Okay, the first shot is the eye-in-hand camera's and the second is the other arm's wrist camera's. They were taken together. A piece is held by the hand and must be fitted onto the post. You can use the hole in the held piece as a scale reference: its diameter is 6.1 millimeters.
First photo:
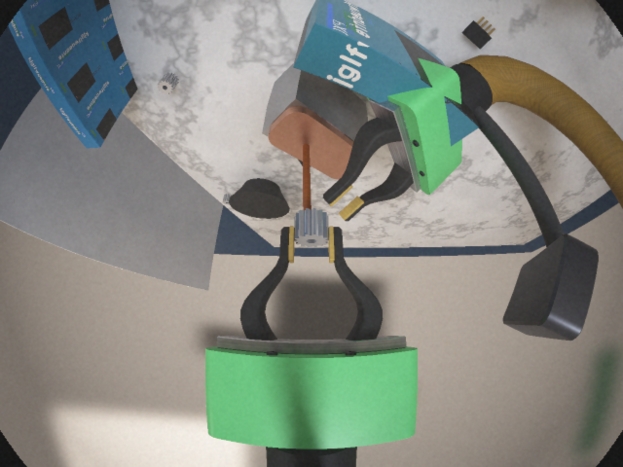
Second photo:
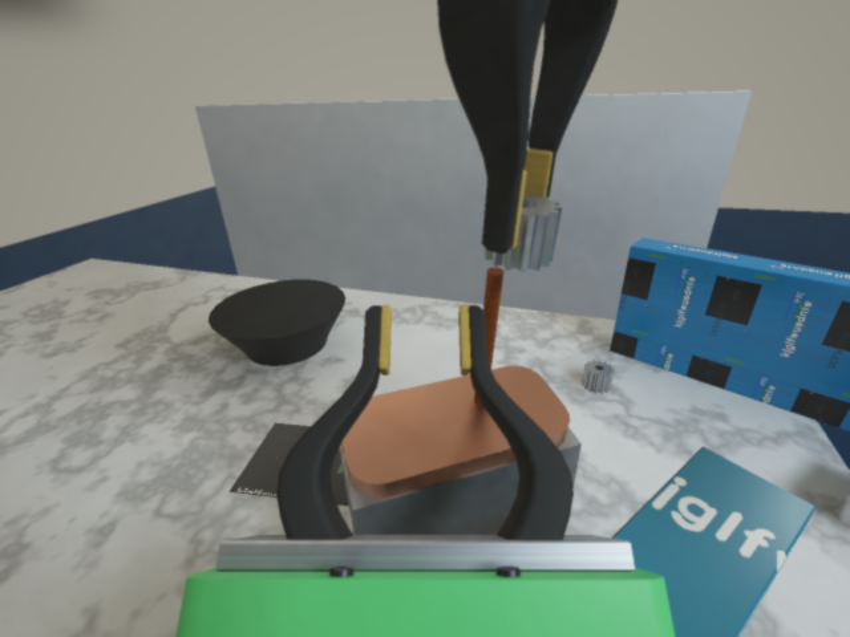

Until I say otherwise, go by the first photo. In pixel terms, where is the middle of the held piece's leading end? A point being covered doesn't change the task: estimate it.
(311, 216)
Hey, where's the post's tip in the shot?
(307, 210)
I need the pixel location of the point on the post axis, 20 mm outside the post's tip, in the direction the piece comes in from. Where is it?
(307, 240)
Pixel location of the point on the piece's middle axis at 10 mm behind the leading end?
(311, 232)
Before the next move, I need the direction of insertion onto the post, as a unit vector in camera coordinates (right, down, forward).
[-0.03, -0.91, 0.41]
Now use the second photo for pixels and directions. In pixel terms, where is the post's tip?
(495, 271)
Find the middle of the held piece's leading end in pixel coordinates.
(517, 256)
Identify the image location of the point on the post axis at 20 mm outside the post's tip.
(502, 208)
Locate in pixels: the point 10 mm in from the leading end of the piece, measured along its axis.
(522, 223)
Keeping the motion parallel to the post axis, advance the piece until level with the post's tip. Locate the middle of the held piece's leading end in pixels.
(514, 280)
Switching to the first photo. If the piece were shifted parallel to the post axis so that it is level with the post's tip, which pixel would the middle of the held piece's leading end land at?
(311, 204)
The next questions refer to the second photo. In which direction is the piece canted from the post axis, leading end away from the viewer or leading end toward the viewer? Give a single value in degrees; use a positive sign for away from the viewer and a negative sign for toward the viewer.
-2
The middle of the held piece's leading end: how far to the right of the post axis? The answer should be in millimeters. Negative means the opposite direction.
+5.8
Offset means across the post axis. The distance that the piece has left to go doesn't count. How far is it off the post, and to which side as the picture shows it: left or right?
5.8 mm to the right
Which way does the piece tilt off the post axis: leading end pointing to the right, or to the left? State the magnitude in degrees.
0 degrees
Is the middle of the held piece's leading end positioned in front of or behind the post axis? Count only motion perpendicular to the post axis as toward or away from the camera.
in front
